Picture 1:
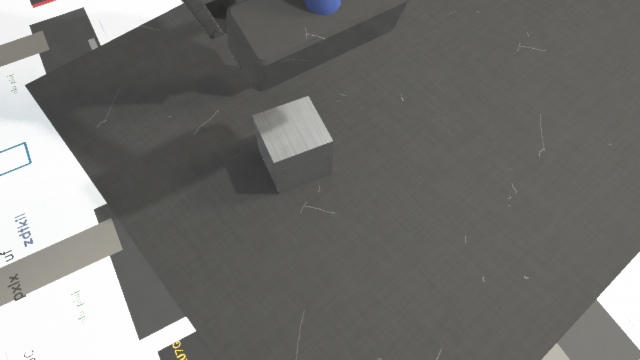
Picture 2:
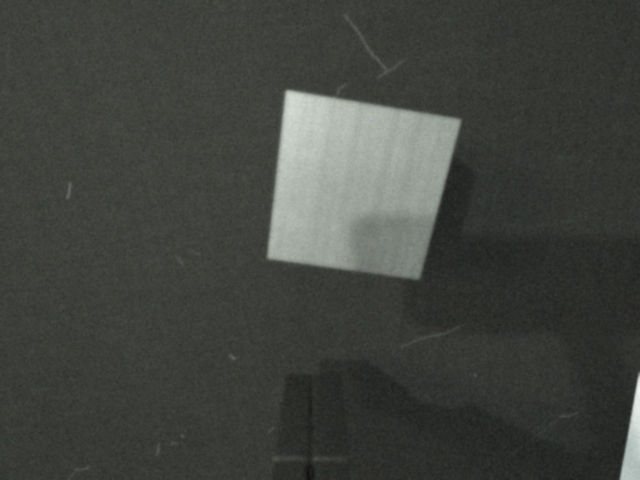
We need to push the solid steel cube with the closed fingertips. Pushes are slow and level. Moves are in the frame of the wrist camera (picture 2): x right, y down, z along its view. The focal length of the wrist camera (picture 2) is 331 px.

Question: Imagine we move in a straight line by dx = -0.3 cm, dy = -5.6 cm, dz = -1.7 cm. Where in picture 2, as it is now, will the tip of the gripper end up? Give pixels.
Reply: (300, 217)

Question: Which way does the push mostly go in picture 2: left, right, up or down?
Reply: up

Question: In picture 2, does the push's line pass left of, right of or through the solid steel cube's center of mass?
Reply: Left of it

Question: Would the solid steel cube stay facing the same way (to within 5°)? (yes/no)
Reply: no

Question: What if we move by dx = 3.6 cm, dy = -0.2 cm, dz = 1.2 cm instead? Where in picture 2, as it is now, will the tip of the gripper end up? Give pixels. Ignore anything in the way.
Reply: (416, 379)
